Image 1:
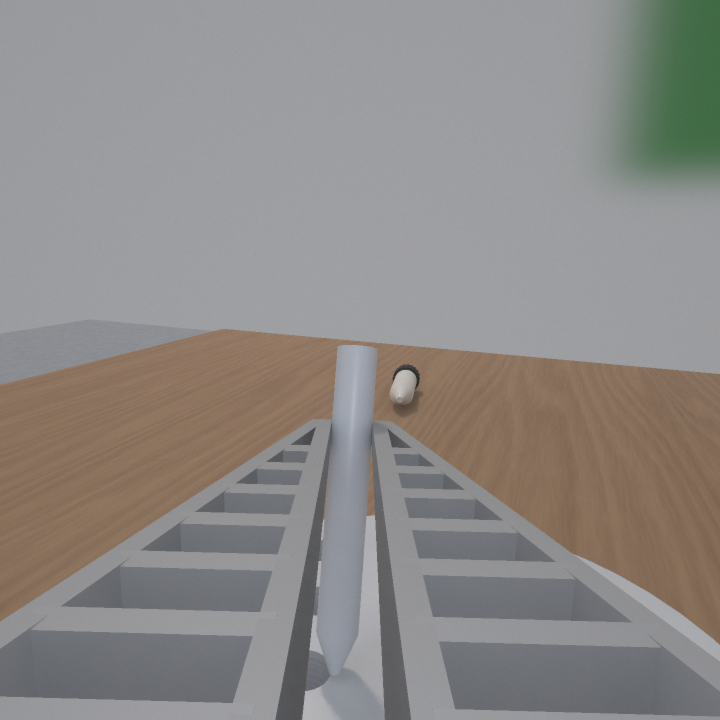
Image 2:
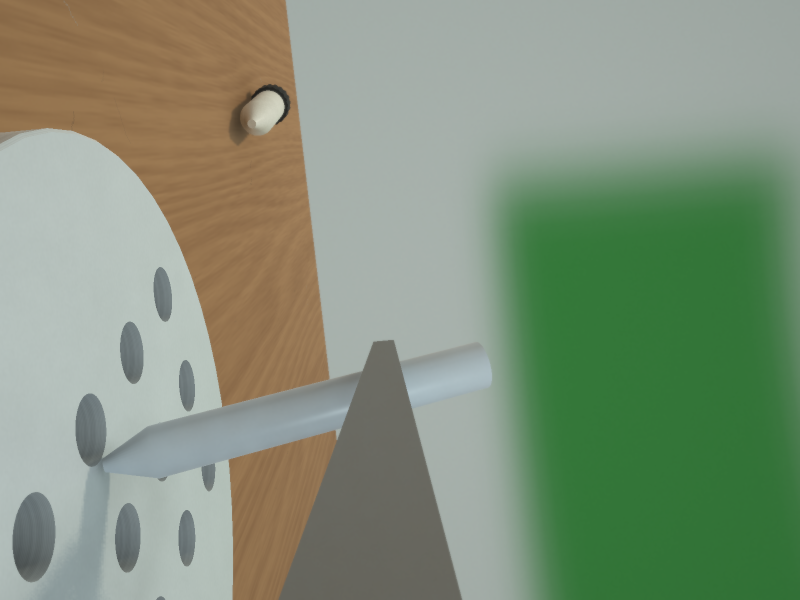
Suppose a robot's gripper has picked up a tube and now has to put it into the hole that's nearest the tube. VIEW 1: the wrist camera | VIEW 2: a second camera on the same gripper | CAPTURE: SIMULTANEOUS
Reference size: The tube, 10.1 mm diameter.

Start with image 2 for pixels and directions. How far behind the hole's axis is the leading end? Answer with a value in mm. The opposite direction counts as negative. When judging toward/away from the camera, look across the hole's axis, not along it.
+3.6
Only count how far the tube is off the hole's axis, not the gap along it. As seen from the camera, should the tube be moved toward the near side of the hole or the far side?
near
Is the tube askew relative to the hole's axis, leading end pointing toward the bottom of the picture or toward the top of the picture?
down
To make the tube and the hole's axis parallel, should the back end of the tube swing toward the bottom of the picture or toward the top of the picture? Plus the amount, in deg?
down, 10 deg
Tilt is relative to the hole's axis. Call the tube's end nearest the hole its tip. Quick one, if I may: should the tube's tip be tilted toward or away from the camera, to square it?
Away
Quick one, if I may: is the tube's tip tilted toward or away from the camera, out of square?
Toward
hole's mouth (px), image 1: (303, 669)
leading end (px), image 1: (334, 673)
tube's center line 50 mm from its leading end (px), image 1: (349, 458)
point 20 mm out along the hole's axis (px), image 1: (304, 595)
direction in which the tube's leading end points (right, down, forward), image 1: [-0.07, 0.99, -0.12]
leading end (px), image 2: (103, 465)
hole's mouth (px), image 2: (91, 429)
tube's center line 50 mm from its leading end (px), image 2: (358, 397)
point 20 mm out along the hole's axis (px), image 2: (199, 420)
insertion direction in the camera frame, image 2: [-1.00, 0.09, 0.03]
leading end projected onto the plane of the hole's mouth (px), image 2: (100, 465)
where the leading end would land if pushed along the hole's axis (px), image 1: (334, 675)
